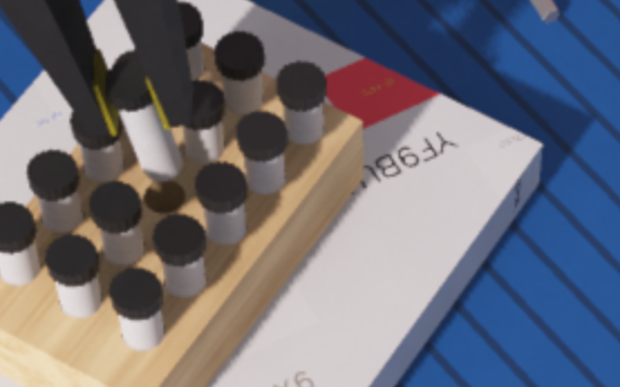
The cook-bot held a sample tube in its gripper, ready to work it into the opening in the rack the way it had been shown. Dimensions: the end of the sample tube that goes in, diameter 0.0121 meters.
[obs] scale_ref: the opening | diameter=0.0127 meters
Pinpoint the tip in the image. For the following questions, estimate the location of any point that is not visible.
(163, 167)
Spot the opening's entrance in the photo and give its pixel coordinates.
(164, 196)
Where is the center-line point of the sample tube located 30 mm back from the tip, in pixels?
(138, 101)
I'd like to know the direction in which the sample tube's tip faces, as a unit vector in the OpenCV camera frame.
[0.12, 0.44, 0.89]
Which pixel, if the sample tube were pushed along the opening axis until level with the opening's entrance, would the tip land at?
(166, 186)
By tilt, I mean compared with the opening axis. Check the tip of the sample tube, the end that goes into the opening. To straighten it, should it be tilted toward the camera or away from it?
Away from it
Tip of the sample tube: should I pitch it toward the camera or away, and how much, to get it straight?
Away, 2°
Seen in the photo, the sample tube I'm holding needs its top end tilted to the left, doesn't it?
No
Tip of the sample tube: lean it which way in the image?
Left
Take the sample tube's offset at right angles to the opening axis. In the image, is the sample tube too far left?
No
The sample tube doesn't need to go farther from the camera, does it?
No, it doesn't.
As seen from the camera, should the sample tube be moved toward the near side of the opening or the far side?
near
